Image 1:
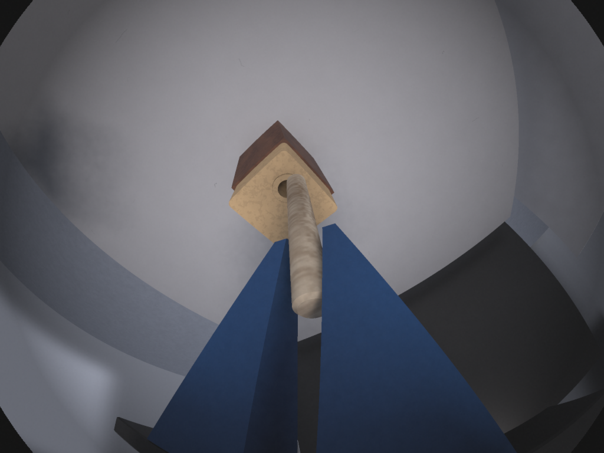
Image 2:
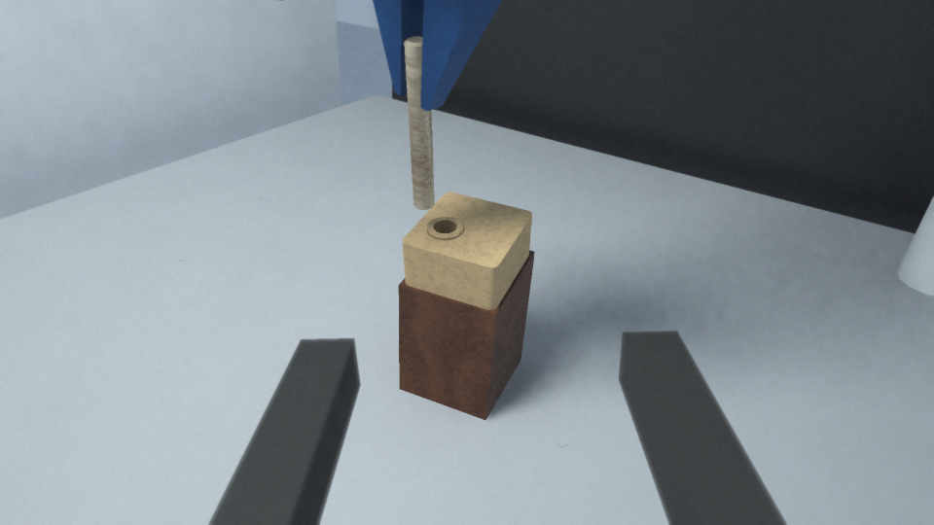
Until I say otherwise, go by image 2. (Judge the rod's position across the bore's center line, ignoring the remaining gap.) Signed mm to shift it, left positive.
-10.9 mm
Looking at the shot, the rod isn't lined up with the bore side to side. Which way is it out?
Left
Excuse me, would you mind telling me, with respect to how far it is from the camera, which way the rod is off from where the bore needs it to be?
Too far from the camera
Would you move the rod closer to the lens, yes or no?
Yes
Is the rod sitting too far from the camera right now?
Yes
